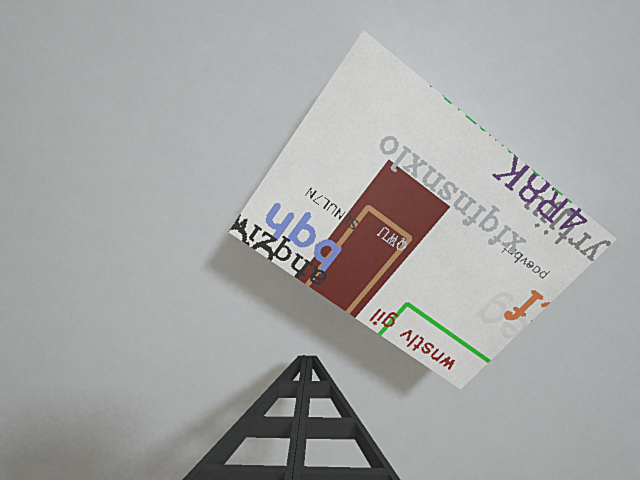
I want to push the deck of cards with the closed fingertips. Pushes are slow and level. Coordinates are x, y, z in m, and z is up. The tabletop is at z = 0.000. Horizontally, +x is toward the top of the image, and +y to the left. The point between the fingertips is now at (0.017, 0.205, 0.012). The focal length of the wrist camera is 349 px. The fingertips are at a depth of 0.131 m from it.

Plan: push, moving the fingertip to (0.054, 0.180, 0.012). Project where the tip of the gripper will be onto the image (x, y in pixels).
(377, 269)

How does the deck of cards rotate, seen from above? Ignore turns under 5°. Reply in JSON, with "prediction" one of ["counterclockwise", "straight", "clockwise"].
{"prediction": "straight"}
